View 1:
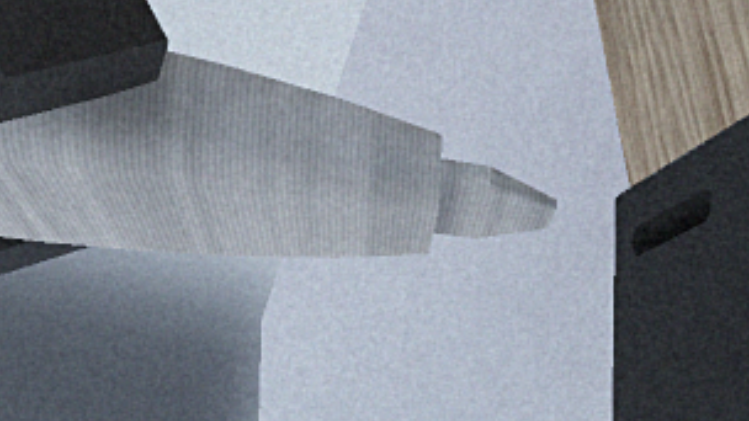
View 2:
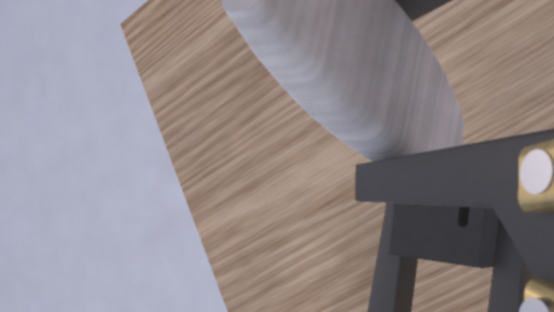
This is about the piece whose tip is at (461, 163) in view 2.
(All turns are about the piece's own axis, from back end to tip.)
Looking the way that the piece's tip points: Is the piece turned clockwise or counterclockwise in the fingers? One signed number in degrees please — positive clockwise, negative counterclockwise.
4

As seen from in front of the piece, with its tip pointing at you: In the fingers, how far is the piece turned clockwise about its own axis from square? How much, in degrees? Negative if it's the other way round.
-4

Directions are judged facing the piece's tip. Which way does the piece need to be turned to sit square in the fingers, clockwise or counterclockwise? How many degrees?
4° clockwise
